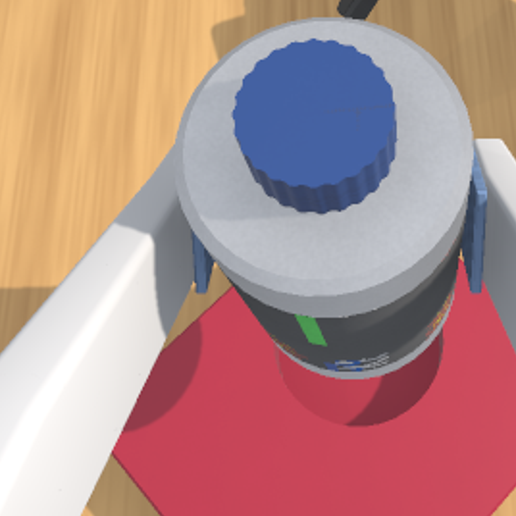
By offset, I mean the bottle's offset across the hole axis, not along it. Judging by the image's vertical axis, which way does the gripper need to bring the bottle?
Down
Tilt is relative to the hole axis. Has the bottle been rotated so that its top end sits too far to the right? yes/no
no
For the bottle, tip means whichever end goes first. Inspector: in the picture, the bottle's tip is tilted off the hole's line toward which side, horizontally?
Right
